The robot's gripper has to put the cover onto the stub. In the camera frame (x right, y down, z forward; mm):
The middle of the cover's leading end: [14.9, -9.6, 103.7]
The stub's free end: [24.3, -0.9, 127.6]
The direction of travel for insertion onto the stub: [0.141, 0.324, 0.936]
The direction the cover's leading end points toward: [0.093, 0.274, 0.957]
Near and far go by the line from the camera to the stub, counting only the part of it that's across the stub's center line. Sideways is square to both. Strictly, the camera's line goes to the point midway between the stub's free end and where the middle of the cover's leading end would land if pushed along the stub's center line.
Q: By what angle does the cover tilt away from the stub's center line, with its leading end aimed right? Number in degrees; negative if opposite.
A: -3
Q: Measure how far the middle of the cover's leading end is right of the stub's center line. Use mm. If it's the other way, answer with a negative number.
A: -5.7
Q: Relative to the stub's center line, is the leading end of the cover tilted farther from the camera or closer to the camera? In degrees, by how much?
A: 3° farther
